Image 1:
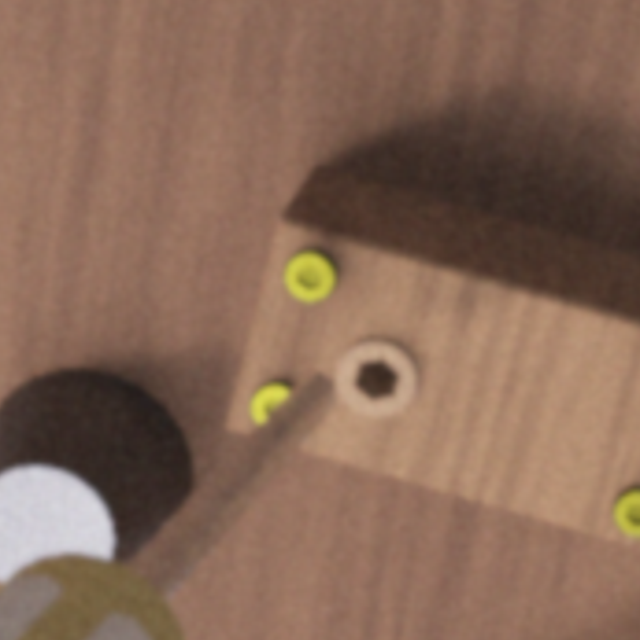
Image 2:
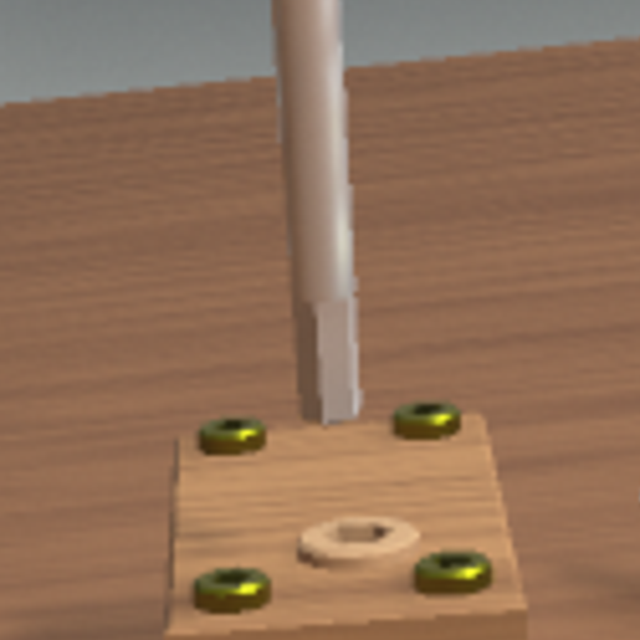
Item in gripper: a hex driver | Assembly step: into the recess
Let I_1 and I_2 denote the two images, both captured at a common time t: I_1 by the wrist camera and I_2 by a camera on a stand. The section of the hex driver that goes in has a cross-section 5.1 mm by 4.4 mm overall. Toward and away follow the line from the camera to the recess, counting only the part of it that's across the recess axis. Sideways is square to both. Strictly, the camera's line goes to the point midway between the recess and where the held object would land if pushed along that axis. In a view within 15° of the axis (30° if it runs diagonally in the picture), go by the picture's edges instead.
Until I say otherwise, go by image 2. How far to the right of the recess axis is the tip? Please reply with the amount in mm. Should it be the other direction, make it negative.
-2

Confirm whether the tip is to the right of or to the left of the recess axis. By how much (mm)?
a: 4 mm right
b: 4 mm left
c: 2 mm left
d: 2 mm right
c

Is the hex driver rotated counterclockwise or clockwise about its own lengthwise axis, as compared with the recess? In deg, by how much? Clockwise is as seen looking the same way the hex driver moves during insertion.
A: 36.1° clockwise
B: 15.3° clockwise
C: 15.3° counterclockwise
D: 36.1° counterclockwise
C

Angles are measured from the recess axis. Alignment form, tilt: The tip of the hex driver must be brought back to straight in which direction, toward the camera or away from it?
The tip must be brought back 6.8° toward the camera.

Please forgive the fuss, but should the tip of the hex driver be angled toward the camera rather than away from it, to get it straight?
Yes

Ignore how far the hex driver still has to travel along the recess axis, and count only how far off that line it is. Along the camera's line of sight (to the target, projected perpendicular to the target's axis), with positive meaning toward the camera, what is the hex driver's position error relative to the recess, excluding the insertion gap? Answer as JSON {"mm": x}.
{"mm": 5}

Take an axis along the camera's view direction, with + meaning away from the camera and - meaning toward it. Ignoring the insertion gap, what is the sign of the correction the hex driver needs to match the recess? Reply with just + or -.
+

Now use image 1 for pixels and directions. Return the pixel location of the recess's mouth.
(376, 379)

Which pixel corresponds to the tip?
(319, 390)

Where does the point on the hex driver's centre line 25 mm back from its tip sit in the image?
(247, 472)

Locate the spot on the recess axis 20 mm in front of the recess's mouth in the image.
(346, 448)

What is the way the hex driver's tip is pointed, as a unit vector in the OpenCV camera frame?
[0.20, -0.22, 0.96]

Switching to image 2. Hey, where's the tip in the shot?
(330, 415)

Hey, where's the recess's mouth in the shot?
(357, 533)

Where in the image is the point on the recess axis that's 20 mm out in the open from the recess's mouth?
(345, 284)

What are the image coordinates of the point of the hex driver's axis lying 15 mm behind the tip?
(318, 227)

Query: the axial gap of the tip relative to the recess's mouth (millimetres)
11 mm

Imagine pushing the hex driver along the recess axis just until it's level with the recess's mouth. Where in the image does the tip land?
(337, 554)

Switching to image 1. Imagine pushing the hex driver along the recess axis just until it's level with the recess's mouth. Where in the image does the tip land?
(338, 354)
